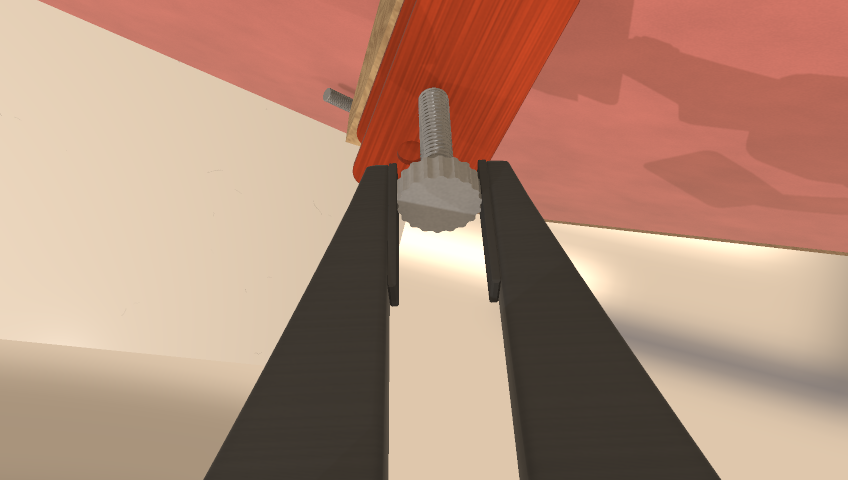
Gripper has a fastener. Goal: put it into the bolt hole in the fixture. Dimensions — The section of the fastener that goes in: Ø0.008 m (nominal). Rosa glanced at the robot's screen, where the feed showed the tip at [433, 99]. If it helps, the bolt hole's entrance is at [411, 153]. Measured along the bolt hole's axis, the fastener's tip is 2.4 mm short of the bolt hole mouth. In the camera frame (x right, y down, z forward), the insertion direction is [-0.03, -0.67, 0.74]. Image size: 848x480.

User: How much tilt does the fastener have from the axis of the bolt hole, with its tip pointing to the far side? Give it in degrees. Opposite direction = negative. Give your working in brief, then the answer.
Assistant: If it were straight, the fastener would be seen about 28° from end-on
It's seen about 39° from end-on
Its rear end leans 39 - 28 = 11° to the far side, so its tip points to the near side
So: -11
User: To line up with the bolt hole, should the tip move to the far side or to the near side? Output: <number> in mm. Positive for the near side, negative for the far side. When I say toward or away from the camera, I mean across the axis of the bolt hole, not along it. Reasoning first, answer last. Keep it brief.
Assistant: Tip at [433, 99], bolt hole at [411, 153]
Gap along the axis ≈ 2.4 mm
Pushed straight in, it lands at [433, 94]
Its miss has a component of 57.1 px to the near side
Scale that way ≈ 3.19 px/mm
Offset = 57.1 / 3.19 = 17.9 mm
So: -17.9
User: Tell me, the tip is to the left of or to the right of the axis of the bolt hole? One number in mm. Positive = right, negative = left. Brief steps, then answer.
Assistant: Tip at [433, 99], bolt hole at [411, 153]
Gap along the axis ≈ 2.4 mm
Pushed straight in, it lands at [433, 94]
Its miss has a component of 24.8 px right
Scale that way ≈ 3.64 px/mm
Offset = 24.8 / 3.64 = 6.8 mm
So: 6.8
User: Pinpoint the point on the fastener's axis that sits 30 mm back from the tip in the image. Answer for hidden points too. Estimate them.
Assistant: [438, 183]
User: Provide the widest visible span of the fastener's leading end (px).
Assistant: 29 px
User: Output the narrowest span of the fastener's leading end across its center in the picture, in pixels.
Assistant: 23 px
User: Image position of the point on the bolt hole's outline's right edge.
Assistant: [425, 152]
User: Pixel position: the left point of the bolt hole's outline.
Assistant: [396, 153]
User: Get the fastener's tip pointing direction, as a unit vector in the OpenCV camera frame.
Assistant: [-0.03, -0.79, 0.61]
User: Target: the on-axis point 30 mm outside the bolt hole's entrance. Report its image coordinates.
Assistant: [412, 220]
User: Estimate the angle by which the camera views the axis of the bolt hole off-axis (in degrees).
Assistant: 33°
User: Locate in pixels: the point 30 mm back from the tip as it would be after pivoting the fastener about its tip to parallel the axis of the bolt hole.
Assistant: [439, 164]
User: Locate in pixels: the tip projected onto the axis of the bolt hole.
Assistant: [411, 157]
